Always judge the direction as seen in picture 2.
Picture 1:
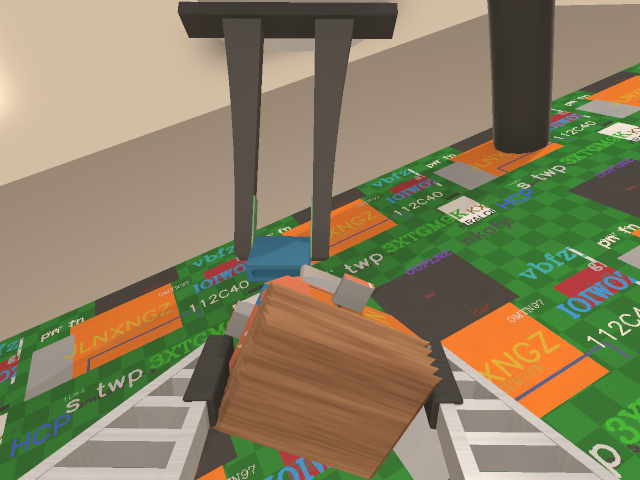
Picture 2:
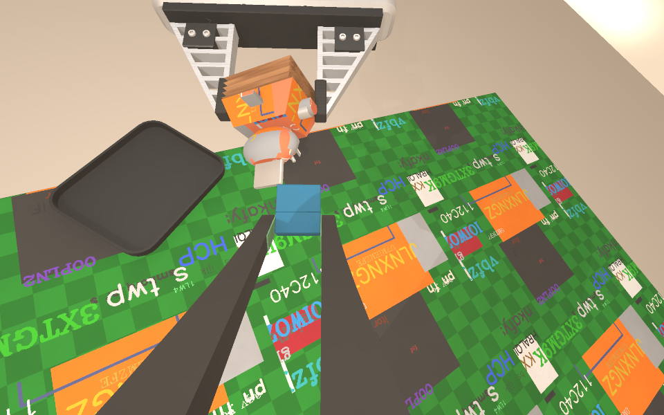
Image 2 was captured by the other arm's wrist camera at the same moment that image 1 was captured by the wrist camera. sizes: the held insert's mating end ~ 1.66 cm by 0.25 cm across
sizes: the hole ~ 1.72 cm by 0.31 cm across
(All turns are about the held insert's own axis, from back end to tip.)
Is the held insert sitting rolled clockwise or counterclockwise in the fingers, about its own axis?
counterclockwise
